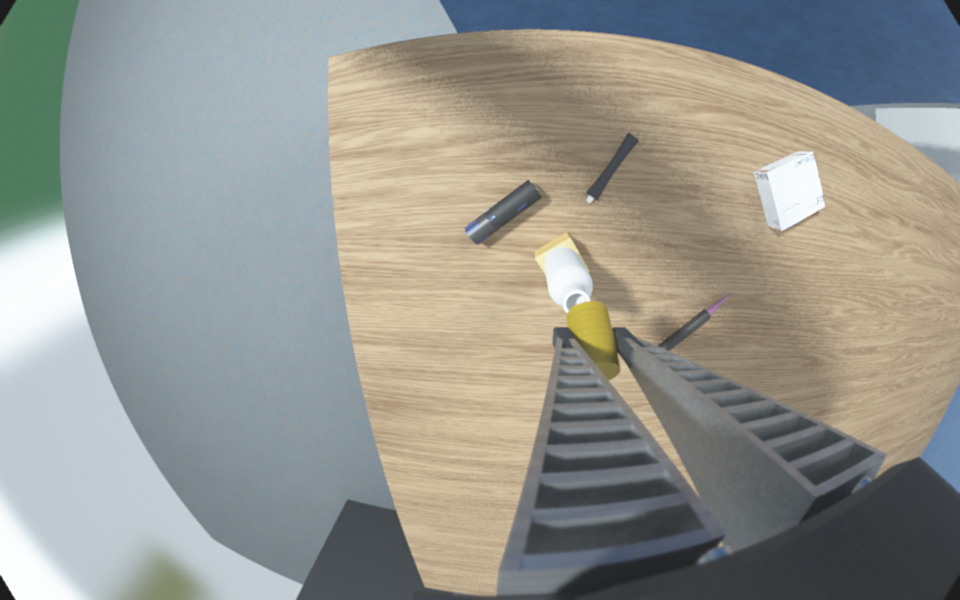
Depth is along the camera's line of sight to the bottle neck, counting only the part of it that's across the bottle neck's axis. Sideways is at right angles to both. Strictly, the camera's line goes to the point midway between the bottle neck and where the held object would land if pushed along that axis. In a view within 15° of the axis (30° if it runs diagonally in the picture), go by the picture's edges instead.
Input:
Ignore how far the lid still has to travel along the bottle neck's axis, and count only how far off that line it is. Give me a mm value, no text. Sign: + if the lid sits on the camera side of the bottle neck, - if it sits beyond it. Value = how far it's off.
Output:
7.1
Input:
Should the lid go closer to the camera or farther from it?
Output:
Farther
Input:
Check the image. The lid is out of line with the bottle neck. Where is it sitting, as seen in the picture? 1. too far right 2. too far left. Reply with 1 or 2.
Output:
1
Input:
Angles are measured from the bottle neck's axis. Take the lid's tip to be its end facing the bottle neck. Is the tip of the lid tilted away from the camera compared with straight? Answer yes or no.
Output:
no
